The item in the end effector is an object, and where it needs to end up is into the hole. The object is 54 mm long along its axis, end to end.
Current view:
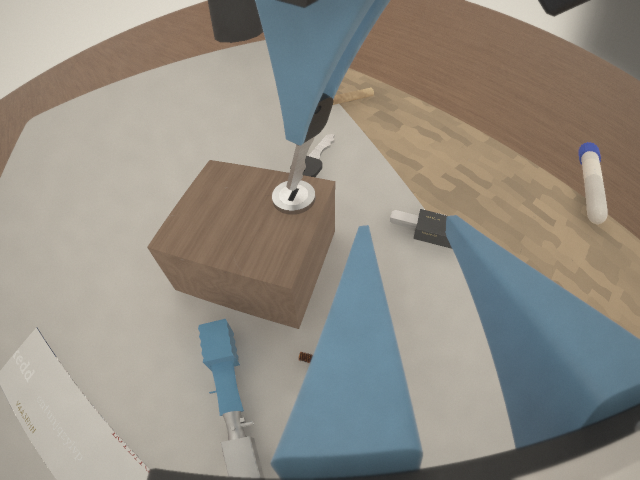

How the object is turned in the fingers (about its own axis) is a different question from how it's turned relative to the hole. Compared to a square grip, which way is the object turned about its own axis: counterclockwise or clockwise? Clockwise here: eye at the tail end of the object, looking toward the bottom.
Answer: Clockwise
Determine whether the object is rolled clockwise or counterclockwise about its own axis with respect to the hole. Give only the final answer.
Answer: Clockwise
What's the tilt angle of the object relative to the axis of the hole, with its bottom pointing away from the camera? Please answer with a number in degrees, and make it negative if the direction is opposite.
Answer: 8
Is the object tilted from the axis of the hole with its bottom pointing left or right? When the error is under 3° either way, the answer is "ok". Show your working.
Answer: Bottom at [293, 188]
30 mm back along its center line: [304, 144]
If it were straight, that would be at [287, 138]
The difference has a component of 16.3 px right
At about 2.31 px/mm, that's 16.3 / 2.31 = 7.1 mm
Its tail end leans asin(7.1 / 30) = 14° that way, so its bottom points left
Answer: Left
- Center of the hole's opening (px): [293, 194]
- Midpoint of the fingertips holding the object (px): [307, 126]
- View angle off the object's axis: 41°
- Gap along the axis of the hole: 4.6 mm
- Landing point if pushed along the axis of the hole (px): [293, 194]
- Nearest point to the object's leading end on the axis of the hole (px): [292, 187]
